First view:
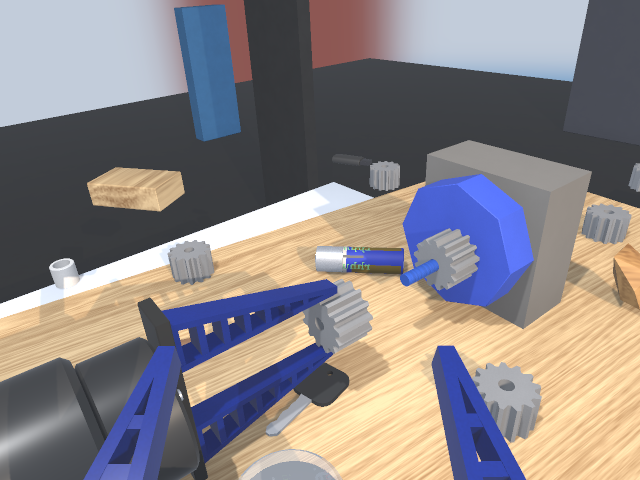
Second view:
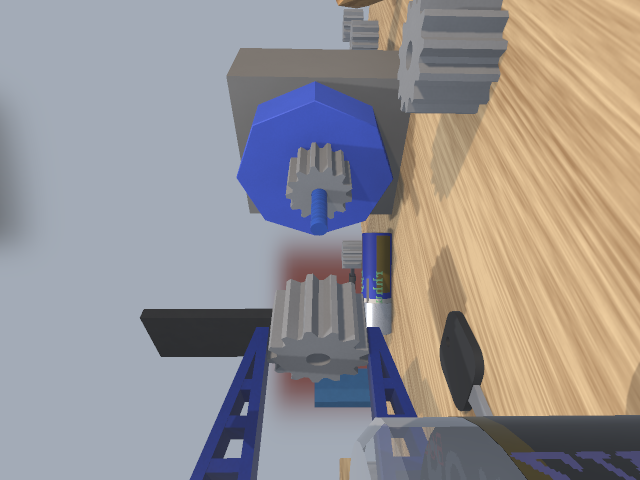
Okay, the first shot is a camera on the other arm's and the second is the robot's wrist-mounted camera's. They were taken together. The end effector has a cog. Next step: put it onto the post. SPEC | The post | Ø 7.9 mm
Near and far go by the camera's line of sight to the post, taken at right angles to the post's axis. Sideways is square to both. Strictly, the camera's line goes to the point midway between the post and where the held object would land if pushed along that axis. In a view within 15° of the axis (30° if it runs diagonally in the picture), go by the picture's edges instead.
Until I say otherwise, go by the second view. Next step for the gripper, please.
It's lined up and straight, so push it straight on.
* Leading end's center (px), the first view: (352, 307)
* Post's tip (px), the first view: (404, 280)
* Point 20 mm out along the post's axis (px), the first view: (380, 293)
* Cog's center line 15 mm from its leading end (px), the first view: (331, 318)
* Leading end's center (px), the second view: (318, 303)
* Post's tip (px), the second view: (319, 229)
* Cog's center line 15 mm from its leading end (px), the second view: (318, 338)
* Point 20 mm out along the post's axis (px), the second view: (319, 261)
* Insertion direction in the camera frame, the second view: [-0.01, -0.71, 0.71]
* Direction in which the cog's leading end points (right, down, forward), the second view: [-0.01, -0.70, 0.71]
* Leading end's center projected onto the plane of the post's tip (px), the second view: (319, 229)
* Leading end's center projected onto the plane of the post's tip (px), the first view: (404, 280)

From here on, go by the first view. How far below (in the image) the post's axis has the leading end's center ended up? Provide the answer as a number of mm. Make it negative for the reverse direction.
0.0
